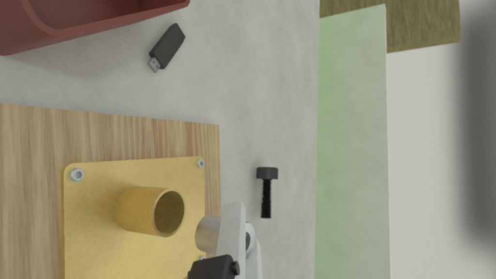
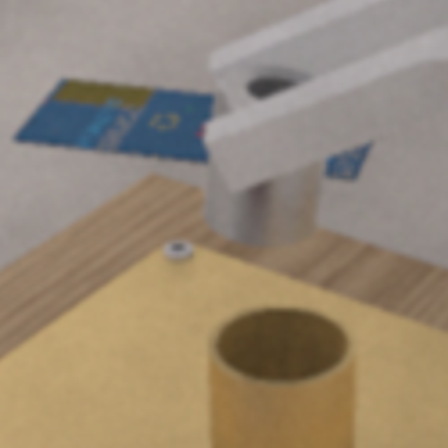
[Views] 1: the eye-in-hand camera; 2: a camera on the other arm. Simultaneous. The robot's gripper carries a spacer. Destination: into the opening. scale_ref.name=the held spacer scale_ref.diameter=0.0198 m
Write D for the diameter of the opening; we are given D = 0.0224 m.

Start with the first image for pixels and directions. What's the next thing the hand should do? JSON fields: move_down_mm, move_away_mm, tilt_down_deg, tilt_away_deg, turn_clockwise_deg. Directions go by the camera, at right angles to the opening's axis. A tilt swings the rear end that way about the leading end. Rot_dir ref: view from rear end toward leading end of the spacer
{"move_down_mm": -7.8, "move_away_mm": -15.5, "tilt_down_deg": -5, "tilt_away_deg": 5, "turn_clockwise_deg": 0}

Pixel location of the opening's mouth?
[170, 212]

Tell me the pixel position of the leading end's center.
[207, 232]

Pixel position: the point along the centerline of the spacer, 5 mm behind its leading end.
[214, 234]

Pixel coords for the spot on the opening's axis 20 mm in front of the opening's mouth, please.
[200, 215]

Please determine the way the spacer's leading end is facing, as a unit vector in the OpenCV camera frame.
[-0.82, -0.03, 0.57]

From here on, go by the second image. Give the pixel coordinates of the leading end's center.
[260, 216]

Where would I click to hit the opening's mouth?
[282, 343]

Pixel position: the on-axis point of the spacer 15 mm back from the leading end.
[270, 139]

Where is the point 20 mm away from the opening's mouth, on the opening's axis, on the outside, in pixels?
[282, 241]

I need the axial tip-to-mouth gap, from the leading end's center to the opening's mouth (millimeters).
15

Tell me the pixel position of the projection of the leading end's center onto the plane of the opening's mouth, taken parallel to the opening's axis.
[261, 290]

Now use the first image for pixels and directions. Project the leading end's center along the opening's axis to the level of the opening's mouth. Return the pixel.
[186, 229]

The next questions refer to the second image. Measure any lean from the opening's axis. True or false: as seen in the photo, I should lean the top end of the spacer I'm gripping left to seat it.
True

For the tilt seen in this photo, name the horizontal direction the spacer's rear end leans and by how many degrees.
Right, 7°
